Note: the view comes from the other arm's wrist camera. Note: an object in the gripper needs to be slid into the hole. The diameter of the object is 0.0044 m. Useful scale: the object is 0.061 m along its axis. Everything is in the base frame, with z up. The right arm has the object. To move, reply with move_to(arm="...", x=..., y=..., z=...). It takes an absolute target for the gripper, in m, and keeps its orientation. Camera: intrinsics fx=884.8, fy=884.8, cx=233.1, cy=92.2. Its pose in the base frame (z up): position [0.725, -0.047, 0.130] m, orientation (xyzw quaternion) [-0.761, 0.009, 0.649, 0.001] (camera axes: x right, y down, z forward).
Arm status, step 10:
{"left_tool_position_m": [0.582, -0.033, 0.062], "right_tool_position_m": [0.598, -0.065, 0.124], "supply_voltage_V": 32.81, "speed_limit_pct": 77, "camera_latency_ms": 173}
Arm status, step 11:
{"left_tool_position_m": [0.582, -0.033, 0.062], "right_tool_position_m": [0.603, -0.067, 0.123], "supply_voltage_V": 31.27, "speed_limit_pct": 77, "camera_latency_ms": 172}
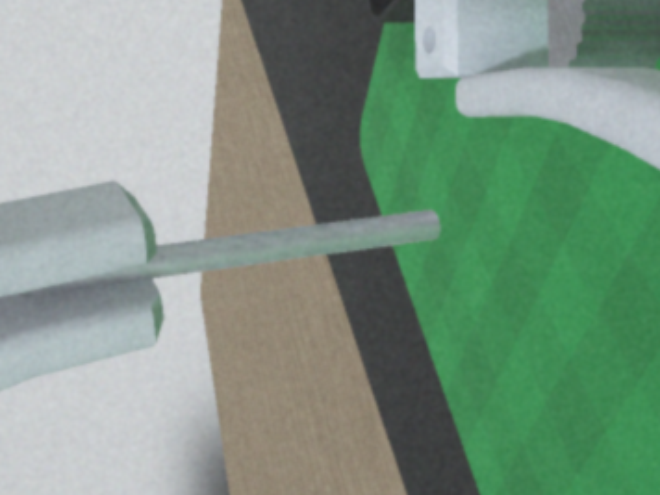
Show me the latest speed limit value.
77%
